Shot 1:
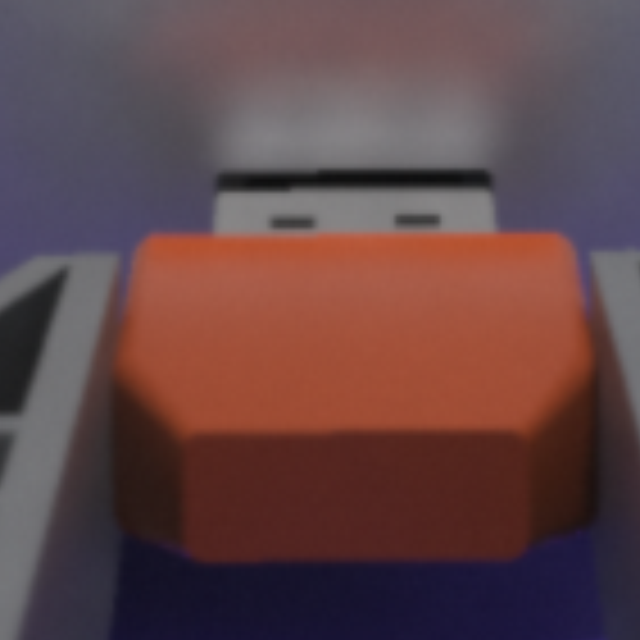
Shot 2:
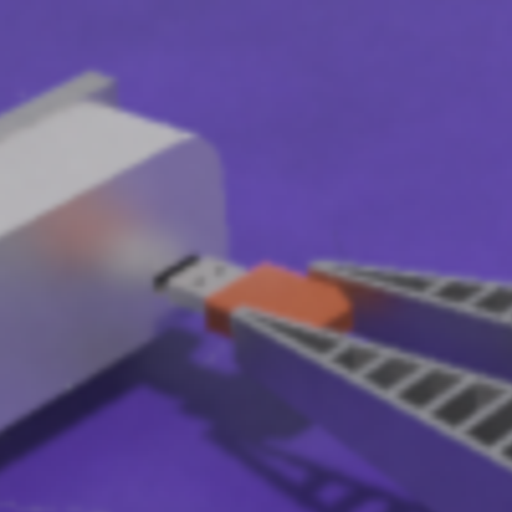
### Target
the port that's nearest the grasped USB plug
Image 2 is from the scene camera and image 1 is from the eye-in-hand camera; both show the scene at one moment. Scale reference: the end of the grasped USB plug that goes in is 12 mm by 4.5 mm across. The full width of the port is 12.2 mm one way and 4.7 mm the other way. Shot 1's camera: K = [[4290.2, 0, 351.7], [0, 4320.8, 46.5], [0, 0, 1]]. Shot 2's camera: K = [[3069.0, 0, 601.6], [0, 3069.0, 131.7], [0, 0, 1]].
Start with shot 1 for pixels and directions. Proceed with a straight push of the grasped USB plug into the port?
Yes. It's lined up and straight, so slide it straight in.
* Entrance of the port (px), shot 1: [354, 222]
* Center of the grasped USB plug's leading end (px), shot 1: [354, 239]
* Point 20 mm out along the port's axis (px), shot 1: [355, 349]
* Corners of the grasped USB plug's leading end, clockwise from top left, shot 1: [216, 189], [492, 188], [492, 288], [217, 290]
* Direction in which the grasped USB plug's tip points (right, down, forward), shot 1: [0.00, -0.21, 0.98]
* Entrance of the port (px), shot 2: [176, 274]
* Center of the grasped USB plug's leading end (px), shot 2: [187, 278]
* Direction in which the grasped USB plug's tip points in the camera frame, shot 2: [-0.81, -0.24, 0.53]
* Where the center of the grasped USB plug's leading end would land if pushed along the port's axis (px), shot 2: [176, 274]
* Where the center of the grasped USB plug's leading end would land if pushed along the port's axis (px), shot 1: [354, 223]
